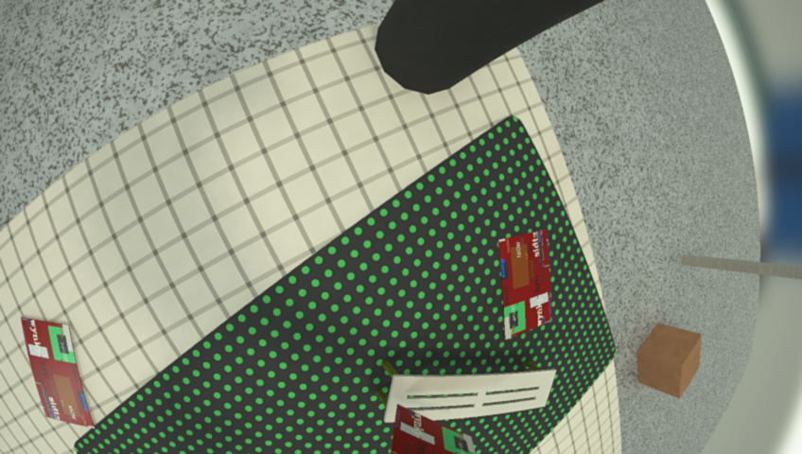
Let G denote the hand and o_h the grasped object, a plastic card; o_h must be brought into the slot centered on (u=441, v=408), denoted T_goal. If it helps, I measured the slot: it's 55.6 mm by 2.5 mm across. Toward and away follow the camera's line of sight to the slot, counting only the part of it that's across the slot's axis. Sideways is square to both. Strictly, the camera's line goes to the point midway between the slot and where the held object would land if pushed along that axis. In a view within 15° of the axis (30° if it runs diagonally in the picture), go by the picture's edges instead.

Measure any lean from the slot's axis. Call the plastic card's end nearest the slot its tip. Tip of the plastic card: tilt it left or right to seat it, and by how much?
Left by 16°
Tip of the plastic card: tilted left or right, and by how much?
Right by 16°
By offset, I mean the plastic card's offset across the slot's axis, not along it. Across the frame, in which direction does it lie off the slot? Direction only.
left
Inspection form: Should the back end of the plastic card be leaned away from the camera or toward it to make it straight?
The back end should be leaned 18° away from the camera.
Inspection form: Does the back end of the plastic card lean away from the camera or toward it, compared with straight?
The back end leans 18° toward the camera.
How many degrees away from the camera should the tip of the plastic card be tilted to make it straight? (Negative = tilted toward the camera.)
-18°
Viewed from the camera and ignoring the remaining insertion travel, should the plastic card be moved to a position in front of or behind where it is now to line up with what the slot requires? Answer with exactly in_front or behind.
behind
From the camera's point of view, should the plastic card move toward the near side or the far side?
Toward the far side.
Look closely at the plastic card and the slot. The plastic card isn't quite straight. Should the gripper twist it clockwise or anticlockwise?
anticlockwise
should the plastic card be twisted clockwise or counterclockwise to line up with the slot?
counterclockwise
